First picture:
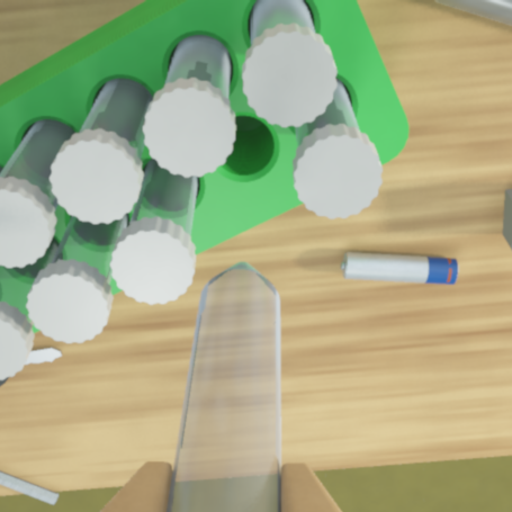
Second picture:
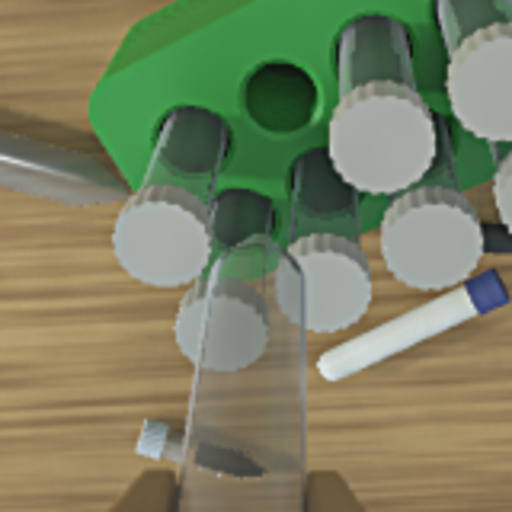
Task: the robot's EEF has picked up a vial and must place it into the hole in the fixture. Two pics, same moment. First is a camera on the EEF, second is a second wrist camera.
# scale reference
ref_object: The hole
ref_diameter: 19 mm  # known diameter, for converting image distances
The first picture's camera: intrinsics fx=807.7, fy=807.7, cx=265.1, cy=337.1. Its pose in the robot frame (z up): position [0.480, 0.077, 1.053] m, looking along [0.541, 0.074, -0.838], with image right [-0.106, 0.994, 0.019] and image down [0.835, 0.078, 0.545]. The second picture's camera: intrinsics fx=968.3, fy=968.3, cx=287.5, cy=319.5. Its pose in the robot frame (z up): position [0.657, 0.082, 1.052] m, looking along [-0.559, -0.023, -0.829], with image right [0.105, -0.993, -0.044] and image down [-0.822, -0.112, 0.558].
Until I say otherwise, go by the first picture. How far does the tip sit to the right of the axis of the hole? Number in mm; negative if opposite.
0.1
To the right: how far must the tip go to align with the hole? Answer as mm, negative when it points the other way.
-0.1
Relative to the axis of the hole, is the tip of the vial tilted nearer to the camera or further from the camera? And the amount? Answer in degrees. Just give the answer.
nearer, 1 degree
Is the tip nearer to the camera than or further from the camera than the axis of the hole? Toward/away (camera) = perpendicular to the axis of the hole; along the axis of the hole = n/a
further
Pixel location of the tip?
[242, 269]
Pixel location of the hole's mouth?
[243, 147]
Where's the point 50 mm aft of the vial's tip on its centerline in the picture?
[232, 408]
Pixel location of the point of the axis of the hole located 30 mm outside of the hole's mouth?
[242, 186]
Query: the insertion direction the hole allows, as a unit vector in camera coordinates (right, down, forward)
[-0.02, -0.55, 0.84]
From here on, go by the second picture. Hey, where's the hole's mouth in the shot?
[280, 100]
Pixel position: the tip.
[260, 243]
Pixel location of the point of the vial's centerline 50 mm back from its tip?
[248, 410]
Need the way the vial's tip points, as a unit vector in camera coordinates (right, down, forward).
[0.01, -0.55, 0.83]
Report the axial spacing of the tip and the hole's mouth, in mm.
75.4 mm
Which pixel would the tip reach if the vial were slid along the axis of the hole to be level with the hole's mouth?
[280, 96]
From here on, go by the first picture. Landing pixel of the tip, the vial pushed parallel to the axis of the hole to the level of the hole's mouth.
[243, 151]
